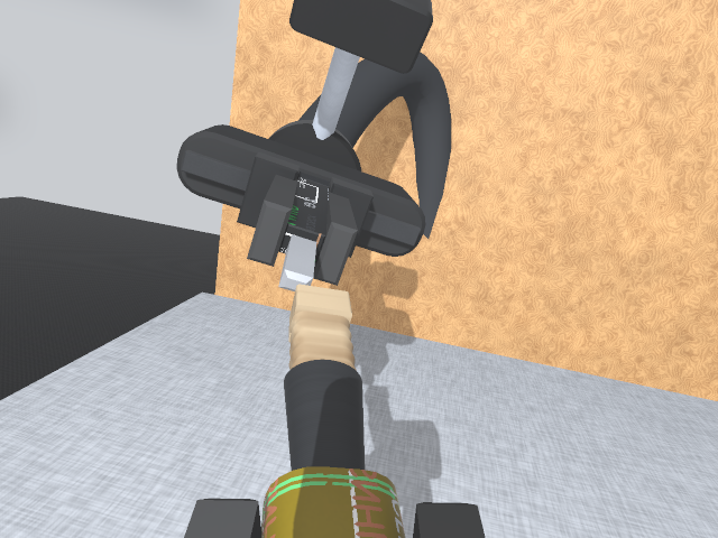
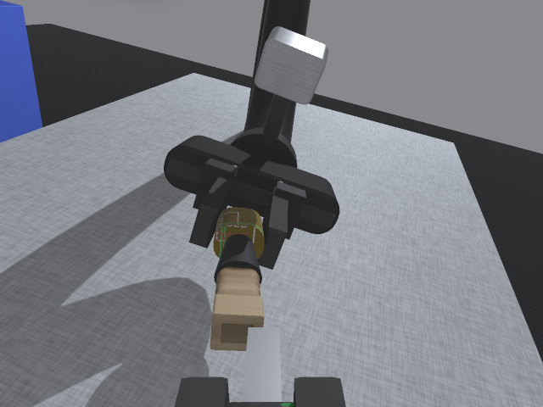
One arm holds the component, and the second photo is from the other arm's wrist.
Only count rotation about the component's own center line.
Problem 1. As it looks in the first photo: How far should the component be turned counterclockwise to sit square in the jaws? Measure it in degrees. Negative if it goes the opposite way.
12.7
